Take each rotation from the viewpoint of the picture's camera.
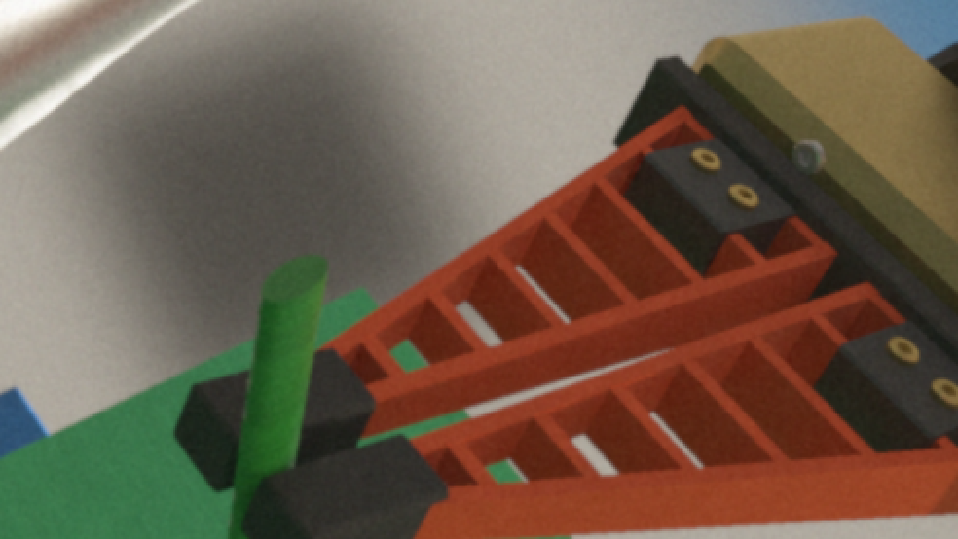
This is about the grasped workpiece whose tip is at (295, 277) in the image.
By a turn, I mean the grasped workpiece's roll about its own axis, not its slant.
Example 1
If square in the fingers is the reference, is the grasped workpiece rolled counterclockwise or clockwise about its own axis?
Counterclockwise
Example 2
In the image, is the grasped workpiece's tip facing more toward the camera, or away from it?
Toward
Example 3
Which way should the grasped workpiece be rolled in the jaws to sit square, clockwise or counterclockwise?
Clockwise
